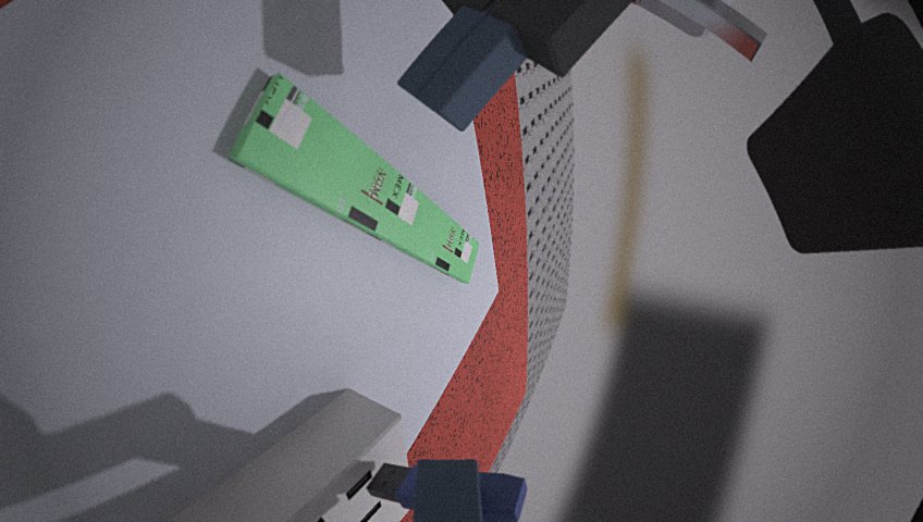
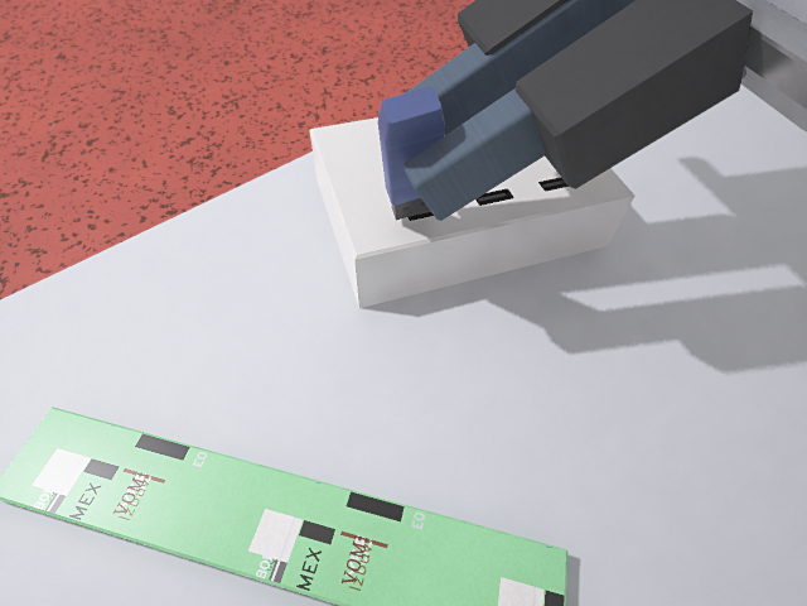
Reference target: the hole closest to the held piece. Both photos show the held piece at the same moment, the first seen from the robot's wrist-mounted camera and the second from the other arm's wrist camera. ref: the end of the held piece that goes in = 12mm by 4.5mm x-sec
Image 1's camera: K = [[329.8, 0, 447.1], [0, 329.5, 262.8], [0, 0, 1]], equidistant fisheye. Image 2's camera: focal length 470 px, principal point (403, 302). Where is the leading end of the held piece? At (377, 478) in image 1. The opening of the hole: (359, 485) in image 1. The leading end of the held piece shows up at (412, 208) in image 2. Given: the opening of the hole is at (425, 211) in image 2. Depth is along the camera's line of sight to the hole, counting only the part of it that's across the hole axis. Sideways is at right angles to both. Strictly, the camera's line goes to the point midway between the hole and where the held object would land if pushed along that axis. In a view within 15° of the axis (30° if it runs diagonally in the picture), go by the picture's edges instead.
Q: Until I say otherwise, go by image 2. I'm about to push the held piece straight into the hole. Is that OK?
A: Not yet. Tilt the held piece's tail end 20° away from the viewer, pivoting on its leading end. Move the held piece 4 mm to the right and 3 mm away from the viewer. Then guide it straight in.
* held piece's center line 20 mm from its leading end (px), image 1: (431, 490)
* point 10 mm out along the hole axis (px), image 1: (384, 500)
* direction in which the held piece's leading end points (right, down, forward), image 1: [-0.89, 0.17, 0.42]
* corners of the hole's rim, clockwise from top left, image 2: (404, 210), (441, 202), (447, 212), (409, 221)
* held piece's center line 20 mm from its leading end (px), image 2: (412, 173)
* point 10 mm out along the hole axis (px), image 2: (427, 186)
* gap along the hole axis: 4 mm
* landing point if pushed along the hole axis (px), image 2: (412, 217)
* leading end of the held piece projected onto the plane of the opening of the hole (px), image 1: (368, 473)
